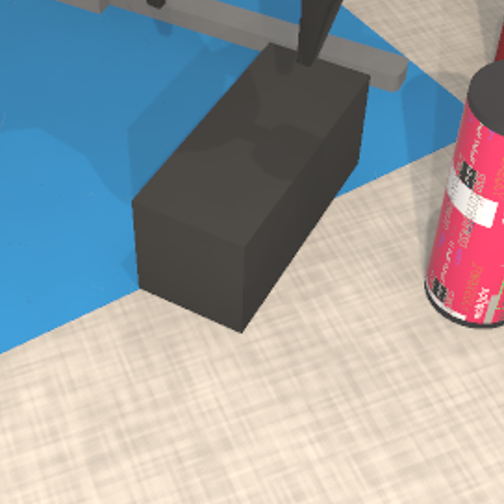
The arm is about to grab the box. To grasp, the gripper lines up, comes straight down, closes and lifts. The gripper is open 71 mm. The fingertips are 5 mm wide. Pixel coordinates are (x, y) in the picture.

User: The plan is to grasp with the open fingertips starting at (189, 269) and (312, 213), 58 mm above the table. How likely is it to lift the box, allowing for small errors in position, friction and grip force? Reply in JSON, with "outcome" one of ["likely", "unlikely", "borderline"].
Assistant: {"outcome": "unlikely"}
